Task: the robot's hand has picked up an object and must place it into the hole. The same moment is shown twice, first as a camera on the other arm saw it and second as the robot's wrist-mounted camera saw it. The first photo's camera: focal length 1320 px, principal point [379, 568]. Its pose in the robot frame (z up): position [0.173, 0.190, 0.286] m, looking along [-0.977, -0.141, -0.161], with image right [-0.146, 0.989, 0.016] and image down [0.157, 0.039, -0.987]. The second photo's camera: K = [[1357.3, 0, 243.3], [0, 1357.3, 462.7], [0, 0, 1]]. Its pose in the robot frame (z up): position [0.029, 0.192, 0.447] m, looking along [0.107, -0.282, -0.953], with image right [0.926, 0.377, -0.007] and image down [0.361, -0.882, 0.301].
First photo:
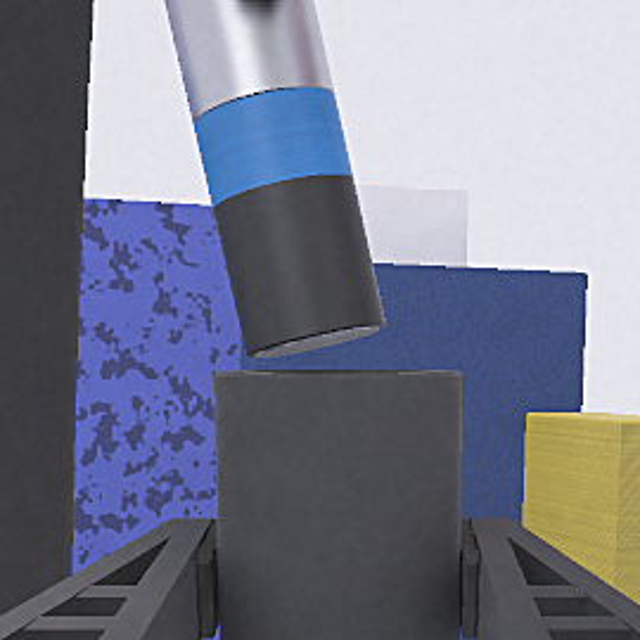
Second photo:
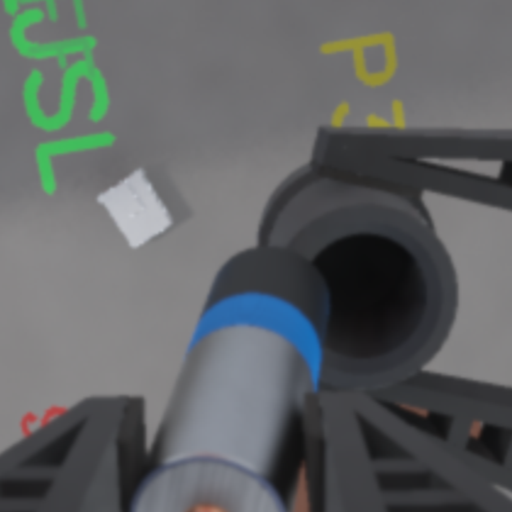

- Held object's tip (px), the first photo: [317, 343]
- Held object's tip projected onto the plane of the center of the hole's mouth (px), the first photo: [317, 369]
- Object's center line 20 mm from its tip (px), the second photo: [249, 375]
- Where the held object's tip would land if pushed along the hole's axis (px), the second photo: [269, 296]
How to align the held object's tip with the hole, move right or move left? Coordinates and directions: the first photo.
Right
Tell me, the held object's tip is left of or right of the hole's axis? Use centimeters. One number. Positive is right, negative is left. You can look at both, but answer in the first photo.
-0.20
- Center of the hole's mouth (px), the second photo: [364, 299]
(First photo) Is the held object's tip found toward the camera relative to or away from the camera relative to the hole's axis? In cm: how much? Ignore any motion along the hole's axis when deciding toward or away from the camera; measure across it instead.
Away, 1.13 cm
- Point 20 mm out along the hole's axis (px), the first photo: [337, 145]
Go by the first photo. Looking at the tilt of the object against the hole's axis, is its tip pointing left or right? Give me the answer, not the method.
Right
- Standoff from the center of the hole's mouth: 0.25 cm
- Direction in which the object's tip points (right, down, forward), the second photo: [0.12, -0.50, 0.86]
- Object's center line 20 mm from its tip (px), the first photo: [271, 143]
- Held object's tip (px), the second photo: [270, 301]
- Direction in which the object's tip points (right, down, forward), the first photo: [0.22, 0.97, 0.10]
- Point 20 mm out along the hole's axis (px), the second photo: [378, 337]
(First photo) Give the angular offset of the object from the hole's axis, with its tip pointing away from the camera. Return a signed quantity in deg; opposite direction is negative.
-4
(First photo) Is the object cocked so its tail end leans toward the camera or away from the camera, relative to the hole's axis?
Away
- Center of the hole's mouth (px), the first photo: [338, 371]
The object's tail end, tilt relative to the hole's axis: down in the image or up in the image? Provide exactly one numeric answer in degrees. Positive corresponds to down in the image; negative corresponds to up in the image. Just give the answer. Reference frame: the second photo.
11
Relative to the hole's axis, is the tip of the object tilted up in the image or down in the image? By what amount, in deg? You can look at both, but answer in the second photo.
Up, 11 degrees
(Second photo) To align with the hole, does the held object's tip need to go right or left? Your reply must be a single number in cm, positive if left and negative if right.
-1.14
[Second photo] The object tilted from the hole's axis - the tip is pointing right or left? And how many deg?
Right, 7 degrees
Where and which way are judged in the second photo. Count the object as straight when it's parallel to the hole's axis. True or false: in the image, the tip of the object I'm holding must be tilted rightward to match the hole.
False
